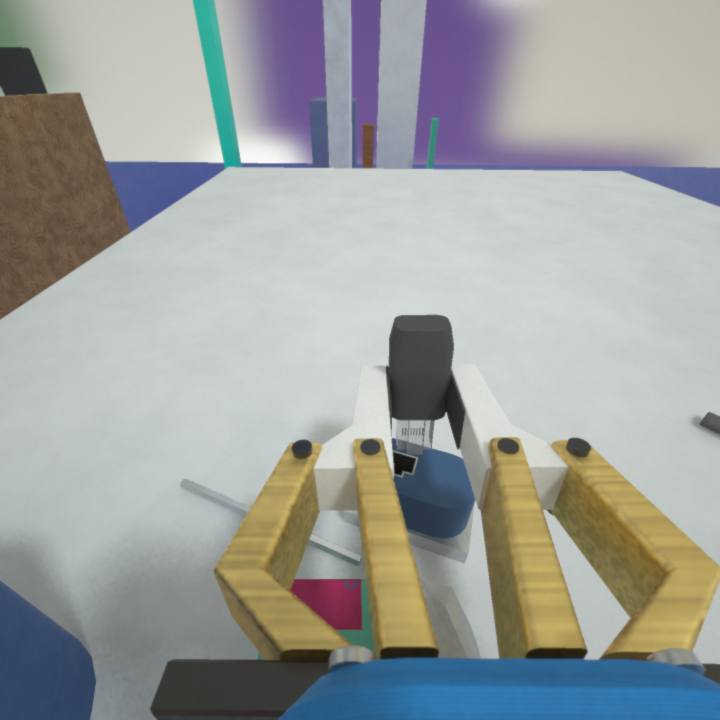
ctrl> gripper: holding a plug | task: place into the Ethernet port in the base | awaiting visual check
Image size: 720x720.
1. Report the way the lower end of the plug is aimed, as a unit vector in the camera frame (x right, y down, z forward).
[0.02, 0.86, 0.52]

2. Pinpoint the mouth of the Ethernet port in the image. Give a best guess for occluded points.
x=398, y=461

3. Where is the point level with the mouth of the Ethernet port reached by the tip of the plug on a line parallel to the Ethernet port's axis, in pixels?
x=410, y=463

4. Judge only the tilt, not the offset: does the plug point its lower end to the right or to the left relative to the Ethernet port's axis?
right

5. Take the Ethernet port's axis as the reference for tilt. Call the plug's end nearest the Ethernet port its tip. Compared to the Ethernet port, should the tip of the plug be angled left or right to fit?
Left.

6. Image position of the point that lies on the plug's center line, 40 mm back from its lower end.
x=420, y=340

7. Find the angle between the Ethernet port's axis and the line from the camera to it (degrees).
38°

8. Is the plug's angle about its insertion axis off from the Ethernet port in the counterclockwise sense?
Yes.

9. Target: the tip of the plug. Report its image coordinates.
x=413, y=443

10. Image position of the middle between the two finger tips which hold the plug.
x=416, y=383

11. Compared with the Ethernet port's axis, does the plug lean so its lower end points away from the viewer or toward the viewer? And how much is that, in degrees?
toward, 6°

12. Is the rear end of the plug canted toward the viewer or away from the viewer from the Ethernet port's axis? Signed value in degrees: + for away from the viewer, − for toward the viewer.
6

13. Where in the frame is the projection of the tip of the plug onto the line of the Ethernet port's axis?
x=400, y=440

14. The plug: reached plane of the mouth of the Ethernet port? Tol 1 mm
no
